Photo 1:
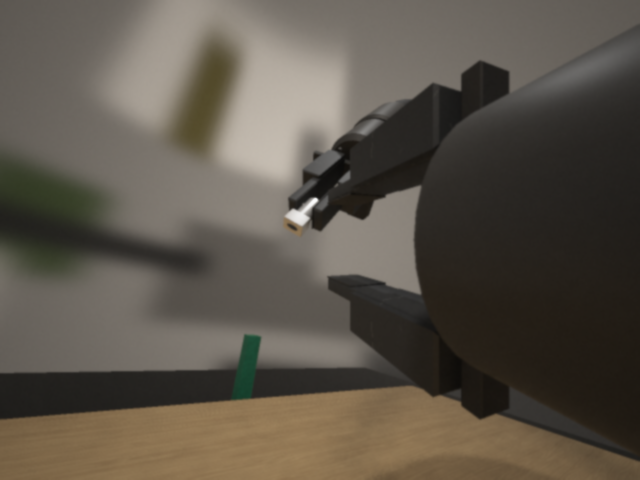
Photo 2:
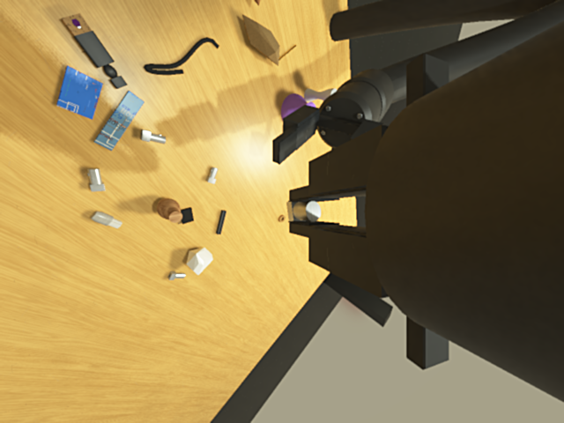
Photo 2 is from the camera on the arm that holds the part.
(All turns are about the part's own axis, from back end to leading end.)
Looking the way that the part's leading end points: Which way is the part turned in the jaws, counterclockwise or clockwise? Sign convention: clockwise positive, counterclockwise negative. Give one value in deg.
-9

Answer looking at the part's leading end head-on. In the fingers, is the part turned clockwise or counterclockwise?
clockwise

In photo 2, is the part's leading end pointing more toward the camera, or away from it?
away
